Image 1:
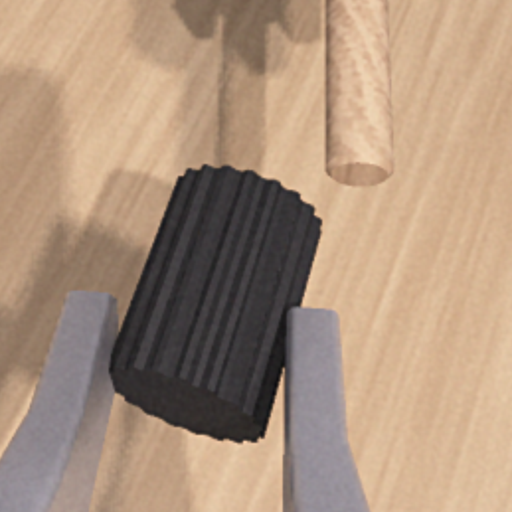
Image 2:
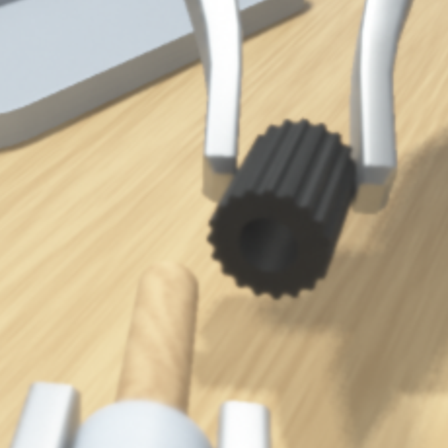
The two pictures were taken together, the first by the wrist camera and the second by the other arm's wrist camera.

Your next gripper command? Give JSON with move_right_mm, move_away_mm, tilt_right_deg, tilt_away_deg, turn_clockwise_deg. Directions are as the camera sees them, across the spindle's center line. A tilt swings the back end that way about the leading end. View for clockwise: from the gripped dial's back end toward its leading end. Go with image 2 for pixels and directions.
{"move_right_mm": -12.3, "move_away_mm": 3.4, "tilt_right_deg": -14, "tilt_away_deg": 4, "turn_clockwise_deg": 0}
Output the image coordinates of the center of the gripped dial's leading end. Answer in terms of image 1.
(247, 206)
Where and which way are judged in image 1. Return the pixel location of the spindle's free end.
(359, 174)
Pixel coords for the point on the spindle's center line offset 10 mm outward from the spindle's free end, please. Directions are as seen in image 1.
(360, 259)
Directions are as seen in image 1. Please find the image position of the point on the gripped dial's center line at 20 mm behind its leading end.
(190, 381)
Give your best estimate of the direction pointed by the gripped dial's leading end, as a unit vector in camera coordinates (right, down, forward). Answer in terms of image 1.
[0.35, -0.76, 0.54]
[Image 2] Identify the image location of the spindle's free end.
(169, 285)
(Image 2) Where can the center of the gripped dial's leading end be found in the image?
(267, 245)
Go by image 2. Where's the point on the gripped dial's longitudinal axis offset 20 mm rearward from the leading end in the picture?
(299, 176)
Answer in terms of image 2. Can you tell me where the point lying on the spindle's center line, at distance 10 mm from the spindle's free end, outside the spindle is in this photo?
(174, 247)
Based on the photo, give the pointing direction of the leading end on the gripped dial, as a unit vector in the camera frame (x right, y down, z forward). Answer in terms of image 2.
[-0.39, 0.38, -0.84]
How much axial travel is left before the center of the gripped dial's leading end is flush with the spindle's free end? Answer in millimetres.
6.2 mm
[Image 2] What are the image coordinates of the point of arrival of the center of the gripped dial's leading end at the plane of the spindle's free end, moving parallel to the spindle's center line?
(268, 269)
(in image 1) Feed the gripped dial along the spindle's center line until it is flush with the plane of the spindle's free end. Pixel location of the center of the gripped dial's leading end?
(250, 155)
